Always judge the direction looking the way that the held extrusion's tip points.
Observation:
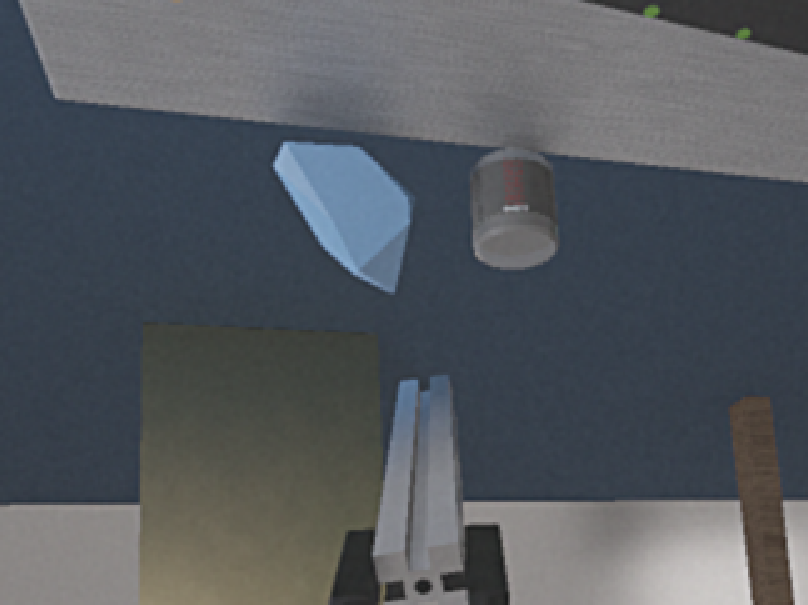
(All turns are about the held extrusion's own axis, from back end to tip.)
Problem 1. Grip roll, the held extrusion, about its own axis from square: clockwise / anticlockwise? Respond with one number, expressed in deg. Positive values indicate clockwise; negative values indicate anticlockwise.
-7
